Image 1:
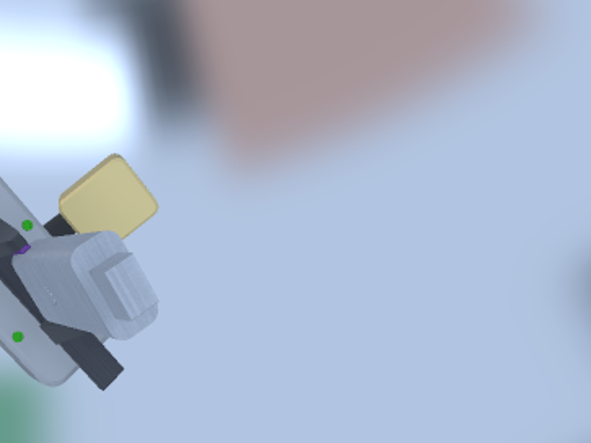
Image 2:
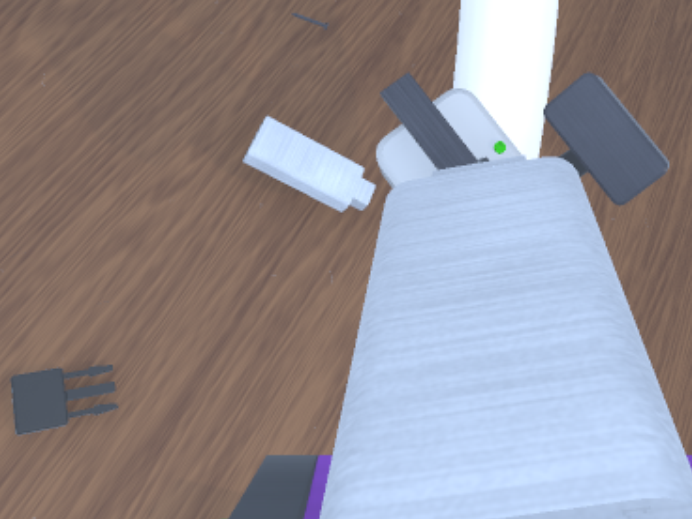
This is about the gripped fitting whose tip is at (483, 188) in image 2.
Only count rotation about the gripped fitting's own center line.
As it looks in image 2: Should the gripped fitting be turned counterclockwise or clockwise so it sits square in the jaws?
clockwise
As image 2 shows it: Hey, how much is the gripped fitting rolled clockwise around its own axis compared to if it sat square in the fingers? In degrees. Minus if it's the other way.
-11
